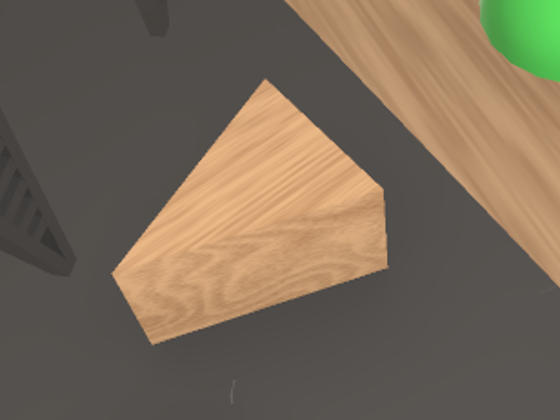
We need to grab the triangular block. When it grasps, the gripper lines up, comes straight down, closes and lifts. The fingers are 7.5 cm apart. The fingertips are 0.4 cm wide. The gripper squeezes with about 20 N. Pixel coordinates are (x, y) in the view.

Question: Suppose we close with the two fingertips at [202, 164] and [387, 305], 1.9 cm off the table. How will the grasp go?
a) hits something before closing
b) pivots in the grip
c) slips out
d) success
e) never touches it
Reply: d
